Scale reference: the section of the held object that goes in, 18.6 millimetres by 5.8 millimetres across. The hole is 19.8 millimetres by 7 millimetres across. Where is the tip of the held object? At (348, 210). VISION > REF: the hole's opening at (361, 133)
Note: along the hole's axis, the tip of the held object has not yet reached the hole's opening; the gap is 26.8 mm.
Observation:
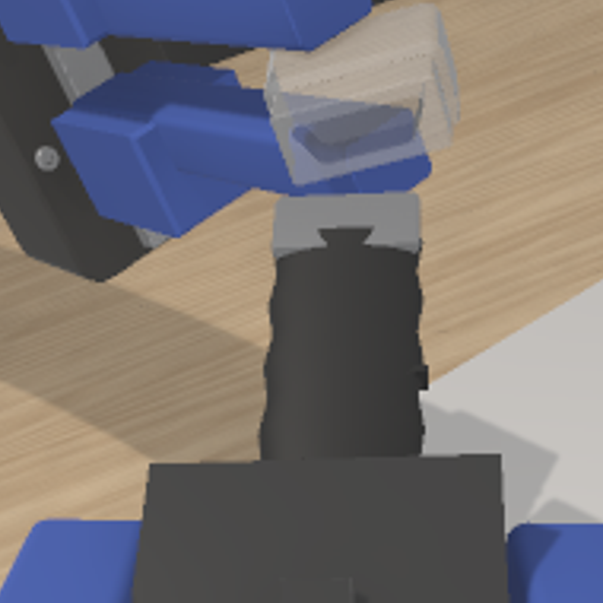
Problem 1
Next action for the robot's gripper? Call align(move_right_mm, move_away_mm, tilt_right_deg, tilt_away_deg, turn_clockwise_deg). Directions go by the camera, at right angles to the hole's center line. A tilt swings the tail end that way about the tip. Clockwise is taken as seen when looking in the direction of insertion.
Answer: align(1.4, 2.6, 0, -13, -12)
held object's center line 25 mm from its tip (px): (344, 355)
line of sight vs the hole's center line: 27°
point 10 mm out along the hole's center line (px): (360, 166)
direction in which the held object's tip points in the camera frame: [0.01, -0.80, 0.60]
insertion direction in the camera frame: [0.00, -0.64, 0.76]
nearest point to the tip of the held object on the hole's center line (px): (358, 228)
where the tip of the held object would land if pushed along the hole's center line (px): (353, 115)
